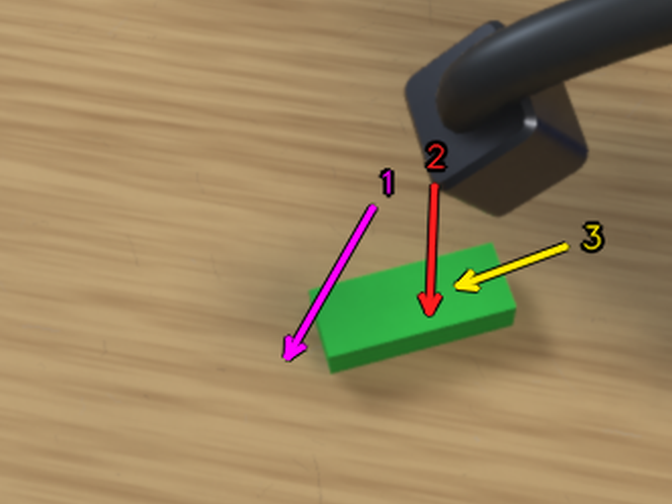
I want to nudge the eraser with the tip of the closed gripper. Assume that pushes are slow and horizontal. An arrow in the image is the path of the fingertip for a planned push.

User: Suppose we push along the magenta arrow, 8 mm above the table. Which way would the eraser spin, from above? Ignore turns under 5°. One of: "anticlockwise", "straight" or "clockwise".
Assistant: anticlockwise
